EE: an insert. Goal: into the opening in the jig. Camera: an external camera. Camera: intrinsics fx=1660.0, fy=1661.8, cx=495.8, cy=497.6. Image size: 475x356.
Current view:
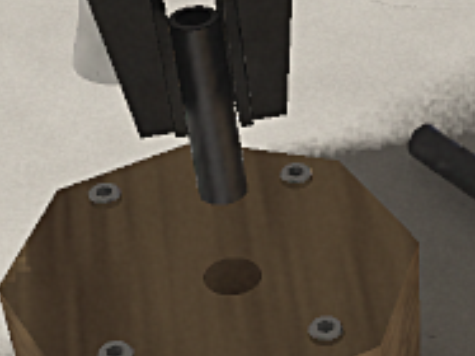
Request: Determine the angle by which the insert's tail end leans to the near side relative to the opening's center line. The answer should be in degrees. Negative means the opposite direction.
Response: -5

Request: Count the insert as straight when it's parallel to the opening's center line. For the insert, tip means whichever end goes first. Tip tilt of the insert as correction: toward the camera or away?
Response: As correction, the tip should be tilted 5° away from the camera.

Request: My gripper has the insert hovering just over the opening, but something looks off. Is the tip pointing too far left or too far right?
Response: Too far right.

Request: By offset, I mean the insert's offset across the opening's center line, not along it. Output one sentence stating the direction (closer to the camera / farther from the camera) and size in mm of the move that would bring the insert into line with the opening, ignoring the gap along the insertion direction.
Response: Move it 3.0 mm farther from the camera.

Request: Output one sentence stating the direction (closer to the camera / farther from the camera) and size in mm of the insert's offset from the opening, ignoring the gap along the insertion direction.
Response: The insert is 3.0 mm closer to the camera.
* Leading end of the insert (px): [223, 191]
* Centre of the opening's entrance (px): [232, 276]
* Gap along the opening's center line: 18.0 mm
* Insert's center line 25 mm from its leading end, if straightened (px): [203, 34]
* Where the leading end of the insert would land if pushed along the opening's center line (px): [236, 289]
